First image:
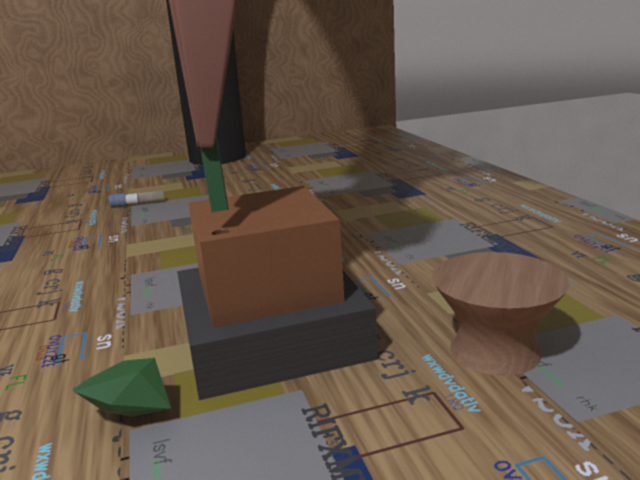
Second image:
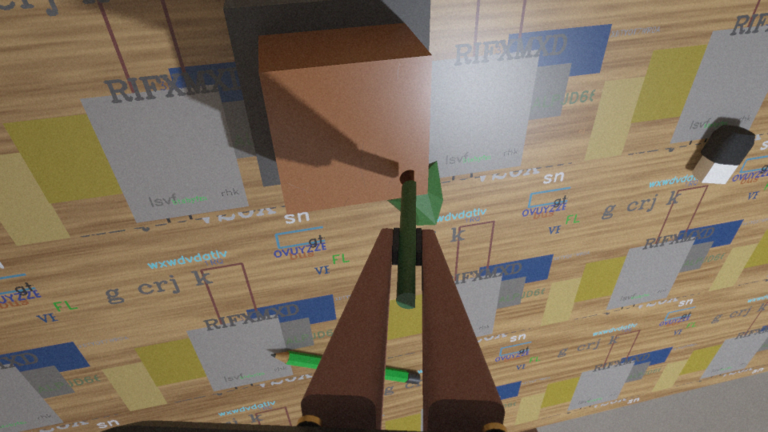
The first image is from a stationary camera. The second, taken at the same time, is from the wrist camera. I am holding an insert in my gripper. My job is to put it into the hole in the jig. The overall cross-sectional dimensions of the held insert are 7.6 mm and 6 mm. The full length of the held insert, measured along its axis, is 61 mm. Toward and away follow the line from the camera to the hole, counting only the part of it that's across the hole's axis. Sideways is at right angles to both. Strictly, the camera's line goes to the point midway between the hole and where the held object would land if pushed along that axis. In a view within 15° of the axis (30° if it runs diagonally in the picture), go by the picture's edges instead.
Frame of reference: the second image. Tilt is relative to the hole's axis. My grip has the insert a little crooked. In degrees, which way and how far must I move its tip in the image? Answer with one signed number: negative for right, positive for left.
15°
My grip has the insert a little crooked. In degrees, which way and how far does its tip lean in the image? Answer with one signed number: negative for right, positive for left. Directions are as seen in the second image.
-15°
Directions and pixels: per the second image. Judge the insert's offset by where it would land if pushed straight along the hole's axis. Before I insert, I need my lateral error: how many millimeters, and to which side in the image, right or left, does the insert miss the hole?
1.0 mm, left
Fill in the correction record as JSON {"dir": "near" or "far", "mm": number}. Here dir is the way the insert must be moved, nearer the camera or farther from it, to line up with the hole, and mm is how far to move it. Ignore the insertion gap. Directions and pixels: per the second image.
{"dir": "far", "mm": 1.6}
